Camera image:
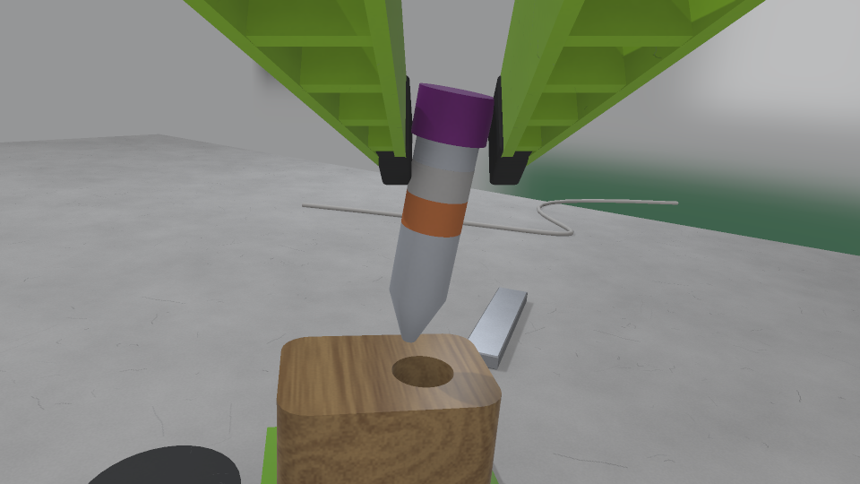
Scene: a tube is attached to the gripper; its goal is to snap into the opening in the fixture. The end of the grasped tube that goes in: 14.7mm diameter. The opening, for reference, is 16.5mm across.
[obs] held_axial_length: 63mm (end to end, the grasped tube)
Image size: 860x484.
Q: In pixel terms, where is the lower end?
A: (408, 338)
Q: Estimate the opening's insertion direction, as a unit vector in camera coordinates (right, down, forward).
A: [-0.08, 0.96, 0.28]
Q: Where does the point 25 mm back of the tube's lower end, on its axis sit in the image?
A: (426, 250)
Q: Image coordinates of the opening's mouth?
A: (422, 370)
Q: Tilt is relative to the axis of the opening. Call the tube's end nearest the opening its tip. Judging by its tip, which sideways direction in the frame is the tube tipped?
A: Left
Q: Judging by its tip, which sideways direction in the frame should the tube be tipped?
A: Right
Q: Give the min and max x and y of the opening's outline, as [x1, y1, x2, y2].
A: [391, 356, 453, 387]
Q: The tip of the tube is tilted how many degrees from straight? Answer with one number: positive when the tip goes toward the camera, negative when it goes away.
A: -3°
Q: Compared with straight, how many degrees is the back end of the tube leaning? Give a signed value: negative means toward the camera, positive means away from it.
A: -3°
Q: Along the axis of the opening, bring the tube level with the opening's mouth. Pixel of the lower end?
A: (406, 370)
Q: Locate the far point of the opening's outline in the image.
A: (423, 356)
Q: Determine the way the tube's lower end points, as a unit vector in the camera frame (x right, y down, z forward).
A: [-0.19, 0.93, 0.32]
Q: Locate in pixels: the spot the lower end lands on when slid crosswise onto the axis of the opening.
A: (425, 339)
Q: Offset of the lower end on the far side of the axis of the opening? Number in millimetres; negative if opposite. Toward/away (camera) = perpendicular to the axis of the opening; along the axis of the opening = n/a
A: -0.3
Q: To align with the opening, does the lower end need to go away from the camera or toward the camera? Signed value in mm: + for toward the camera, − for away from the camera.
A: -0.3
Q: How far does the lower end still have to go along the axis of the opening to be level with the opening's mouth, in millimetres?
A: 9.1 mm
